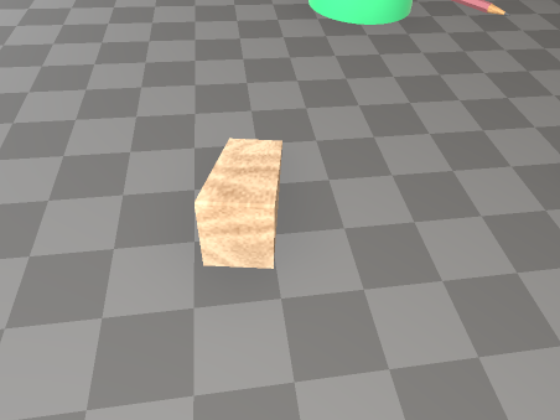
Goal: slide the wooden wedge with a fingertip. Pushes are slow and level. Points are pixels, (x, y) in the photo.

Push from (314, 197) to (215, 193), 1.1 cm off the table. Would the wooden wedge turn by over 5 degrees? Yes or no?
Yes
